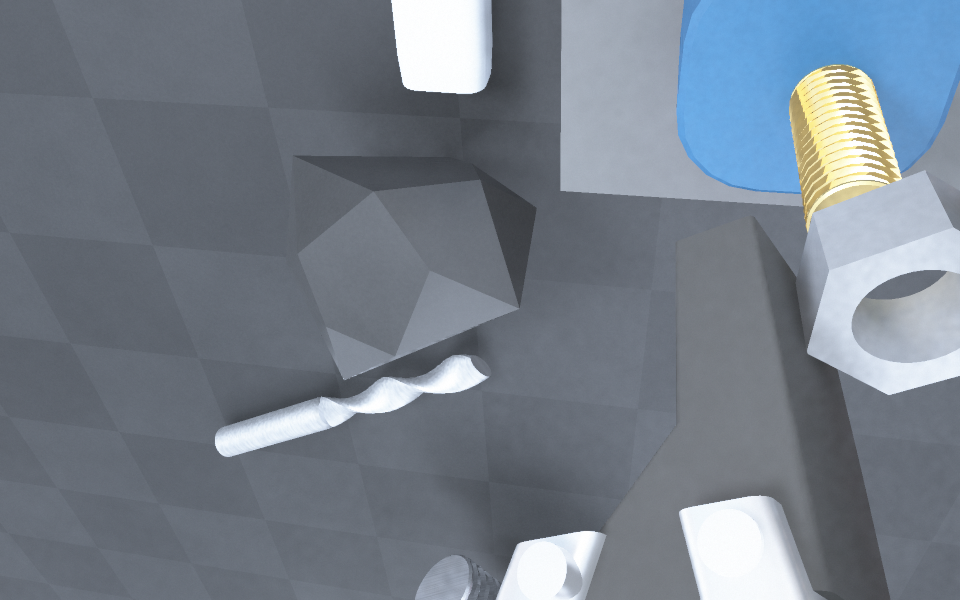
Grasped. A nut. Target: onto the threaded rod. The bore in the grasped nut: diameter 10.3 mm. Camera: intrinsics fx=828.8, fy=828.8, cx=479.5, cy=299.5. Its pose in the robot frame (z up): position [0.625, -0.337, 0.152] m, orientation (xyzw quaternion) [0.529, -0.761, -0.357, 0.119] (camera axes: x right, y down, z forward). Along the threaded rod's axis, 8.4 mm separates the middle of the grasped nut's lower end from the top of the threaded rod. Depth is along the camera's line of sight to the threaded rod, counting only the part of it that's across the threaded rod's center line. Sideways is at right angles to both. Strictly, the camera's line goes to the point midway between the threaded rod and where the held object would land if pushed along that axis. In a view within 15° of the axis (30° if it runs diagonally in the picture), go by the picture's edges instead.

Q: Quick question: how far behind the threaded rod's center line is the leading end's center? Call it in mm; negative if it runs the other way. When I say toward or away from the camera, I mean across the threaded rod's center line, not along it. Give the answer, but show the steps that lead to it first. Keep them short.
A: Leading end at x=894, y=256, threaded rod at x=858, y=222
Gap along the axis ≈ 8.4 mm
Pushed straight on, it lands at x=880, y=202
Its miss has a component of 14.4 px toward the viewer
Scale that way ≈ 8.0 px/mm
Offset = 14.4 / 8.0 = 1.8 mm
Answer: -1.8
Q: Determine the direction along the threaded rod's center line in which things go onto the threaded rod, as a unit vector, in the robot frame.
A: [0.00, 0.00, -1.00]
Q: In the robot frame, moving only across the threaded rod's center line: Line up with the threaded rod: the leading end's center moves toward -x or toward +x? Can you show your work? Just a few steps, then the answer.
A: Move to the right ≈ -2.3 mm, along [0.03, -1.00, 0.00]
Move away from the viewer ≈ 1.8 mm, along [-1.00, -0.03, 0.00]
x: -2.3 × 0.03 + 1.8 × -1.0 = -1.9 mm
Answer: -x
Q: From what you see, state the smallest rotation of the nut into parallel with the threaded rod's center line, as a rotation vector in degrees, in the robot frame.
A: [-4, -1, 0]
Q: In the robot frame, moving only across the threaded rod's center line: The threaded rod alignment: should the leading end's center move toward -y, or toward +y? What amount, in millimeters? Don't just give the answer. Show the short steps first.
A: Move to the right ≈ -2.3 mm, along [0.03, -1.00, 0.00]
Move away from the viewer ≈ 1.8 mm, along [-1.00, -0.03, 0.00]
y: -2.3 × -1.0 + 1.8 × -0.03 = 2.2 mm
Answer: +y, 2.2 mm
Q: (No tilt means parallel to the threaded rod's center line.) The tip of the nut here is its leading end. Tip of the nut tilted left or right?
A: Left
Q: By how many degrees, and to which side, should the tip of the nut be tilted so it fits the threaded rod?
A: 4° to the right
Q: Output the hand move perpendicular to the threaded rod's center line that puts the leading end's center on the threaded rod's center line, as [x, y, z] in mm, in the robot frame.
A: [-1.9, 2.3, 0.0]
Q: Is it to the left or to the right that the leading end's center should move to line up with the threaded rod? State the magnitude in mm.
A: Left, 2.3 mm
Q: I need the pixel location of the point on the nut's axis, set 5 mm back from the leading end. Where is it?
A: x=907, y=291
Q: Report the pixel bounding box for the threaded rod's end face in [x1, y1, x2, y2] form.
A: [807, 182, 910, 259]
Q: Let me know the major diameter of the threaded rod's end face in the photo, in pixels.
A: 105 px
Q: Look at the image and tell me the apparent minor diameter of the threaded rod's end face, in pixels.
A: 75 px
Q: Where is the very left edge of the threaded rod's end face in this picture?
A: x=808, y=234
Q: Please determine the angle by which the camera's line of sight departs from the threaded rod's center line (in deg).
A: 38°
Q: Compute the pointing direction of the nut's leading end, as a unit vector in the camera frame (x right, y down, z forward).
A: [0.14, -0.65, 0.75]
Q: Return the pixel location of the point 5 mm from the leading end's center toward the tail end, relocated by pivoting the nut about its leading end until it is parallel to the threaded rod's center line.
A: x=903, y=292
